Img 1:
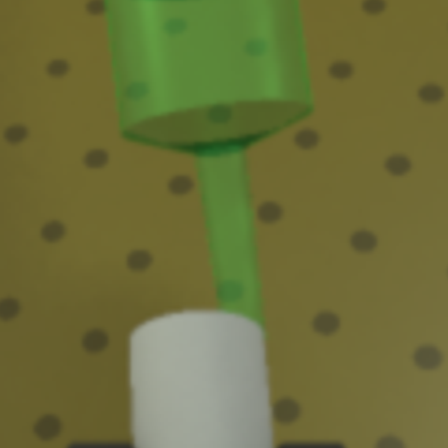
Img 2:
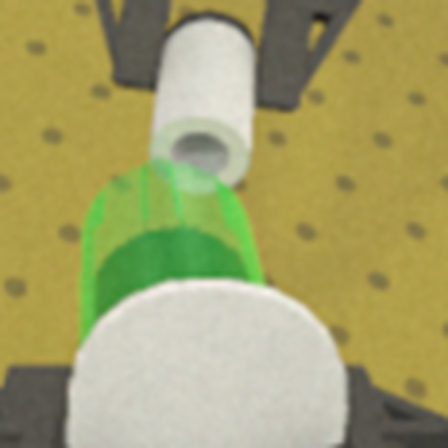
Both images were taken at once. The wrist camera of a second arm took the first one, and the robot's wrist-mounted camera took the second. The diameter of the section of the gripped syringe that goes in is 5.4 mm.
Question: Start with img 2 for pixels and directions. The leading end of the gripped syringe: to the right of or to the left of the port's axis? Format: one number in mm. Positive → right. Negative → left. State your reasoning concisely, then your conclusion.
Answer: Tip at x=157, y=172, port at x=199, y=155
Gap along the axis ≈ 0.9 mm
Pushed straight in, it lands at x=157, y=167
Its miss has a component of 39.9 px left
Scale that way ≈ 7.5 px/mm
Offset = 39.9 / 7.5 = 5.3 mm
=> -5.3

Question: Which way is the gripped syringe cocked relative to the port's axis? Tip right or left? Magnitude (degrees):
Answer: left, 6°

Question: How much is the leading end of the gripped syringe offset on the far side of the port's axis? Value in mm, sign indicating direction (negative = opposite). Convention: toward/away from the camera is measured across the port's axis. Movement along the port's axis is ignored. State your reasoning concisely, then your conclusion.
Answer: Img 2: tip at x=157, y=172, port at x=199, y=155
Img 1: tip at x=245, y=341, port at x=196, y=339
Let g be the gap along the axis, d the offset away from img 2's camera, and s the offset to the right in img 2
s ≈ -5.3 mm
In img 2 it looks 2.8 mm out along the axis: 0.66 g + 0.75 d + 0.02 s = 2.8
In img 1 it looks -0.5 mm out along the axis: 0.92 g - 0.39 d + 0.04 s = -0.5
Solving: g = 1.0 mm, d = 3.0 mm
=> +3.0

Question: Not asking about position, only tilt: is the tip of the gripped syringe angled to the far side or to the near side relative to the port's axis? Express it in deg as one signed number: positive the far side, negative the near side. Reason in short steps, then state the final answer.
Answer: If it were straight, the gripped syringe would be seen about 42° from end-on
It's seen about 21° from end-on
Its tail end leans 42 - 21 = 21° to the near side, so its tip points to the far side
=> +21

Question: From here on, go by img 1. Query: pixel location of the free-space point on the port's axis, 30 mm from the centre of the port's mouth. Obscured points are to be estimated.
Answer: x=180, y=89

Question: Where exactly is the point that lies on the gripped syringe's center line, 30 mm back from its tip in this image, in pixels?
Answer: x=208, y=56

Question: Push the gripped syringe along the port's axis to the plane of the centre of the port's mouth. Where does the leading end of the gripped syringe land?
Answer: x=246, y=349

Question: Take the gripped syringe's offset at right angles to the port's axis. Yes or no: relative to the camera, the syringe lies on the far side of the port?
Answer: Yes

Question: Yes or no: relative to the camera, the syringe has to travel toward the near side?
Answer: Yes
